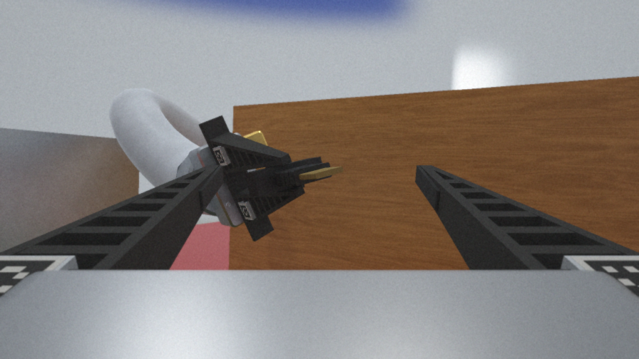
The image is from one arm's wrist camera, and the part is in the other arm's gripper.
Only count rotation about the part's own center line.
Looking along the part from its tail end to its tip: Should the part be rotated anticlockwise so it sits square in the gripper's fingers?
No
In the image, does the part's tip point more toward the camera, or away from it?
Toward
